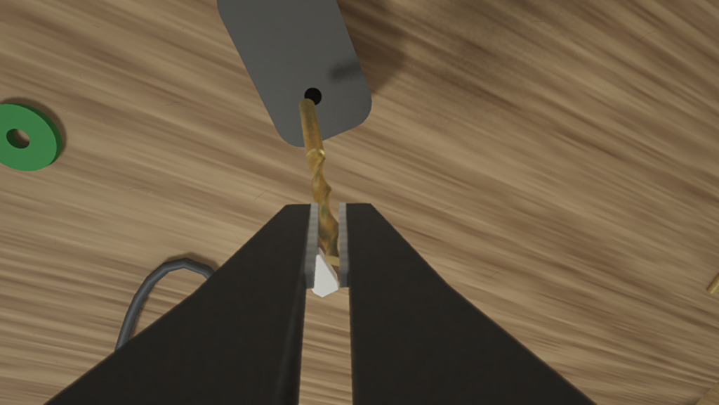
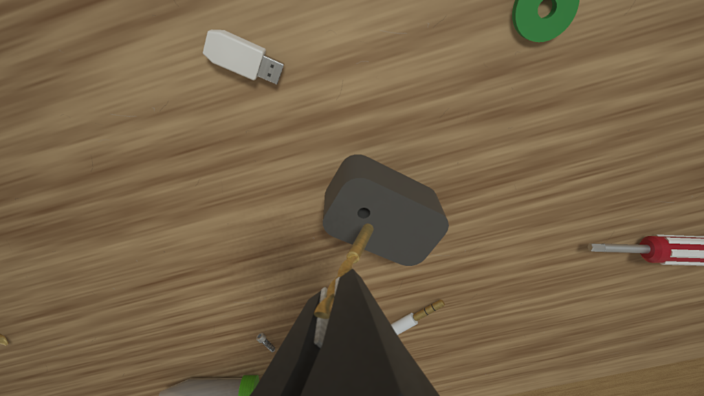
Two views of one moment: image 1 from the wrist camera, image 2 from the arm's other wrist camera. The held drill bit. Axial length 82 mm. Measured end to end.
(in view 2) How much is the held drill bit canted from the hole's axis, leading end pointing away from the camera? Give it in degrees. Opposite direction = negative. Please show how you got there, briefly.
Leading end at (368, 228)
50 mm back along its center line: (345, 272)
If it were straight, that would be at (375, 293)
The difference has a component of 19.2 px closer to the camera
At about 1.64 px/mm, that's 19.2 / 1.64 = 11.7 mm
Its back end leans asin(11.7 / 50) = 14° that way, so its leading end points farther from the camera
So: 14

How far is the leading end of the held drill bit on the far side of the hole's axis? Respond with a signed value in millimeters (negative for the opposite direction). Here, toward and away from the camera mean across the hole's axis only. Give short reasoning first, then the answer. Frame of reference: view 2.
Leading end at (368, 228), hole at (363, 213)
Gap along the axis ≈ 19.4 mm
Pushed straight in, it lands at (366, 209)
Its miss has a component of 3.1 px closer to the camera
Scale that way ≈ 1.35 px/mm
Offset = 3.1 / 1.35 = 2.3 mm
So: -2.3

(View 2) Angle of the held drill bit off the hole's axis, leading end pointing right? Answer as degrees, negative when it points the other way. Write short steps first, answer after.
Leading end at (368, 228)
50 mm back along its center line: (345, 272)
If it were straight, that would be at (375, 293)
The difference has a component of 27.8 px left
At about 2.22 px/mm, that's 27.8 / 2.22 = 12.5 mm
Its back end leans asin(12.5 / 50) = 14° that way, so its leading end points right
So: 14
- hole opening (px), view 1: (313, 96)
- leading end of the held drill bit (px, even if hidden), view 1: (306, 105)
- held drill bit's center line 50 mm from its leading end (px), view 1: (320, 181)
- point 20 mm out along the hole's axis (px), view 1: (313, 102)
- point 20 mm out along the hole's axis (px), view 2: (365, 232)
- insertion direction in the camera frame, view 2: [-0.04, -0.51, 0.86]
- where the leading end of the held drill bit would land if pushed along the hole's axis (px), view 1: (307, 98)
